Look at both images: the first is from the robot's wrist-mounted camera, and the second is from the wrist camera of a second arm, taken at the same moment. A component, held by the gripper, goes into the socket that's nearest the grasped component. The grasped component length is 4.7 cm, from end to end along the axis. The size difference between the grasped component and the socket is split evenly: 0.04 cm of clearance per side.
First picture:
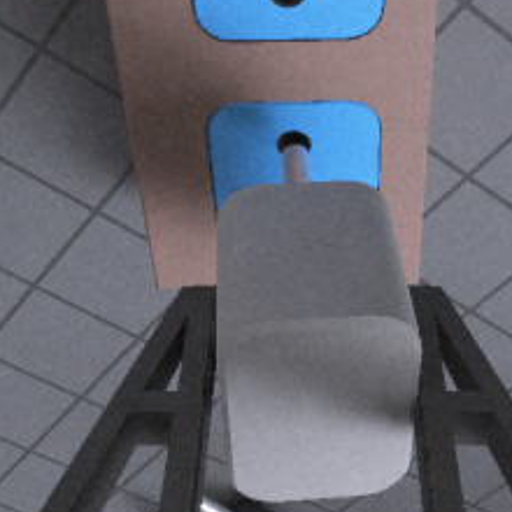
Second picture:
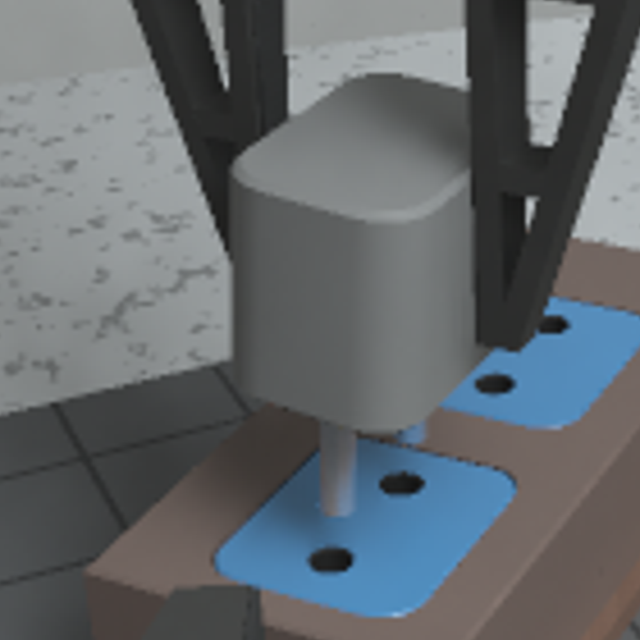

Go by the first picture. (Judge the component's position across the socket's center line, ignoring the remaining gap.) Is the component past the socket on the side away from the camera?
No
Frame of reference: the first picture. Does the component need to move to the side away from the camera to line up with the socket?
Yes
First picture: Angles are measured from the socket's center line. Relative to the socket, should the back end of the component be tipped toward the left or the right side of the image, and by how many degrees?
Toward the left side, 5 degrees
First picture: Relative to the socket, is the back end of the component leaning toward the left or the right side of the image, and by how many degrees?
Toward the right side, 5 degrees
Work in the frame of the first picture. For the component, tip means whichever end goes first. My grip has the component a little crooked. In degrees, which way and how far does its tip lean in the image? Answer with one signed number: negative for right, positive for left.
5°
